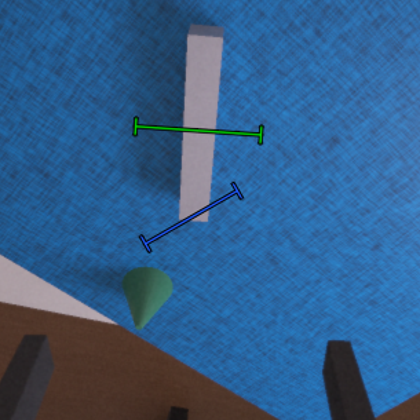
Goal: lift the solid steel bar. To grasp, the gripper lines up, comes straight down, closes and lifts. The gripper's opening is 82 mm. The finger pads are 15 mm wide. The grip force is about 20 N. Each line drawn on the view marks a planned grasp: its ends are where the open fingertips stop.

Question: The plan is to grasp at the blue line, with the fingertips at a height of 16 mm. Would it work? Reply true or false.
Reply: false
